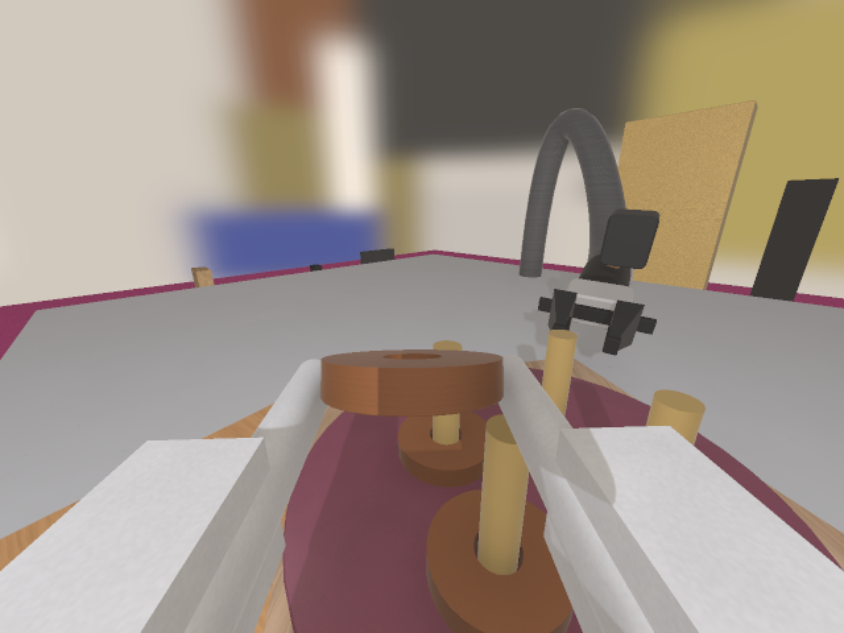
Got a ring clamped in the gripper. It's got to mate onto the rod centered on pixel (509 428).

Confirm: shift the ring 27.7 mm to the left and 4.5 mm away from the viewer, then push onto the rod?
Not yet. That move goes the wrong way. Tilt the ring's tail end 2.7° to the right and 20.0° toward the viewer, pivoting on its lower end. Move the ring 27.7 mm to the right and 4.5 mm away from the viewer. Then push it straight on.
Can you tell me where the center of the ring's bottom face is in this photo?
[412, 392]
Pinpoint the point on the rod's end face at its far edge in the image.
[507, 414]
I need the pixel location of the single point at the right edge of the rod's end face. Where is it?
[533, 430]
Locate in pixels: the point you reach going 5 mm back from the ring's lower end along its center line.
[412, 374]
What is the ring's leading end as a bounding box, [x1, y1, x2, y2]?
[320, 377, 503, 417]
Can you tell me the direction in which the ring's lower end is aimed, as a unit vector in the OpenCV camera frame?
[0.01, 1.00, -0.03]
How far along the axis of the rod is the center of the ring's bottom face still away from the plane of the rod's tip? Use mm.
12.7 mm
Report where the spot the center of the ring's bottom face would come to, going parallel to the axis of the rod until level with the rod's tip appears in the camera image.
[413, 430]
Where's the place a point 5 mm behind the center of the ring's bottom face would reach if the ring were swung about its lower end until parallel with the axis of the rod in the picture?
[412, 376]
